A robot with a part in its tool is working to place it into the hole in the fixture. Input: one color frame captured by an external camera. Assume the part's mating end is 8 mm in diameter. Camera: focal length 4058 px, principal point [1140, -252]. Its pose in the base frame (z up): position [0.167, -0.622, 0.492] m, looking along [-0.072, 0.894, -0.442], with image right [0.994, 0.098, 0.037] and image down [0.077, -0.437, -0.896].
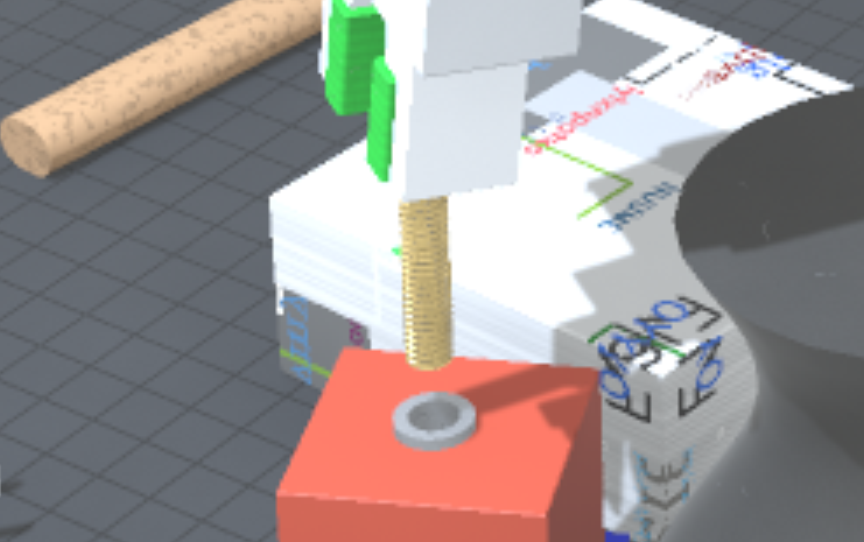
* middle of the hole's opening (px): [433, 415]
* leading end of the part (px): [429, 357]
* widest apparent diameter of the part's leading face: 47 px
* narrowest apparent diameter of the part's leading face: 27 px
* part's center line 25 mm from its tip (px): [424, 230]
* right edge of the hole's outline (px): [460, 413]
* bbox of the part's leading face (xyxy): [406, 343, 453, 371]
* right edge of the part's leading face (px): [453, 355]
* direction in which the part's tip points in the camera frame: [-0.05, 0.89, 0.46]
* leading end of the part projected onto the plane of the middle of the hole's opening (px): [432, 405]
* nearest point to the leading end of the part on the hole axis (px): [431, 367]
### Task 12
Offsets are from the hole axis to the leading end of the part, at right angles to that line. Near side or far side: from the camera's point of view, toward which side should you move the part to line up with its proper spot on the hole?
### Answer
Near side
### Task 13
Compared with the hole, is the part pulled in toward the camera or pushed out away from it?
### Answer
Pushed out
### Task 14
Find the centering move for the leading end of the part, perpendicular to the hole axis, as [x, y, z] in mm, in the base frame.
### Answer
[1.0, -2.7, 0.0]
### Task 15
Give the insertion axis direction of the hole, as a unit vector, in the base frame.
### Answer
[0.00, 0.00, -1.00]
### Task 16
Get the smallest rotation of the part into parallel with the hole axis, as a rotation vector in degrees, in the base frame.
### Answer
[-1, -1, 0]
